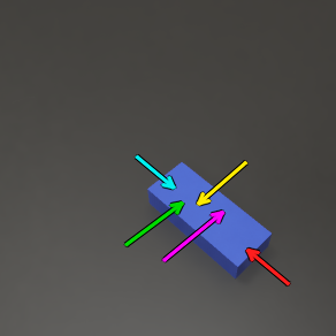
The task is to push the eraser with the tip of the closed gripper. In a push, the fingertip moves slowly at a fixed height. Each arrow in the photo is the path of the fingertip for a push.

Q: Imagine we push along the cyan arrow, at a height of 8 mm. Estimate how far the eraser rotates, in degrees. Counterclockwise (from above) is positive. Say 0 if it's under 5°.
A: 0
